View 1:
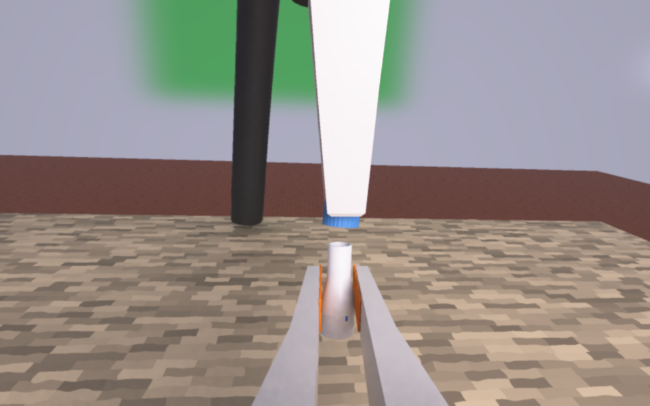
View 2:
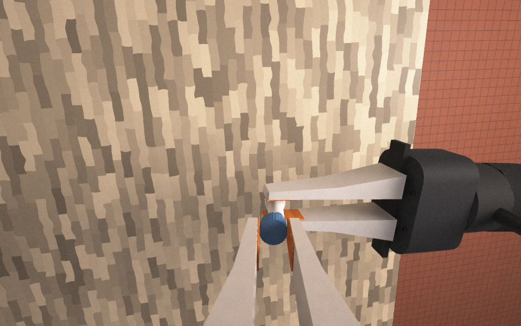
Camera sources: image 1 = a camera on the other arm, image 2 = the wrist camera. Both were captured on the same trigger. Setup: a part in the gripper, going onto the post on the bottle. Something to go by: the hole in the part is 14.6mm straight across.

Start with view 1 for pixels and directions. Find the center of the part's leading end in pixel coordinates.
[340, 224]
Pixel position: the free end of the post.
[339, 244]
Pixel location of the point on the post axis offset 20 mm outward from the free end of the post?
[341, 206]
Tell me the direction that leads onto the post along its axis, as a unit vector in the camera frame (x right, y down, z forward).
[-0.03, 0.99, 0.10]
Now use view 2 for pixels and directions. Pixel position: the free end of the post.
[276, 218]
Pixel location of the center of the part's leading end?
[273, 224]
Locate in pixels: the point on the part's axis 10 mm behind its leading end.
[273, 231]
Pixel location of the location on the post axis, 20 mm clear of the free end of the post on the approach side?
[276, 232]
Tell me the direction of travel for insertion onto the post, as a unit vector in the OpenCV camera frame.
[0.03, -0.26, 0.96]
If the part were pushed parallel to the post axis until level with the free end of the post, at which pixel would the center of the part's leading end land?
[273, 218]
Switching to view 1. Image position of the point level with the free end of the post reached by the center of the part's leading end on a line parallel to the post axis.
[339, 243]
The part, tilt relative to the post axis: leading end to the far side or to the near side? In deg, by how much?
2° to the near side
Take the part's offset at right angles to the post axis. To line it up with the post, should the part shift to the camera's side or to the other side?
the camera's side
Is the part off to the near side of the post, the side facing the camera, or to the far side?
far
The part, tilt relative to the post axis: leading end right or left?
left
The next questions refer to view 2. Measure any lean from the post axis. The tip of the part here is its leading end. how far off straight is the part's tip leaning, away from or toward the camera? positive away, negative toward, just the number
+3°
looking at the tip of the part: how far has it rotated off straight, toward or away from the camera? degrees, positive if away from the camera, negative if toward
+3°
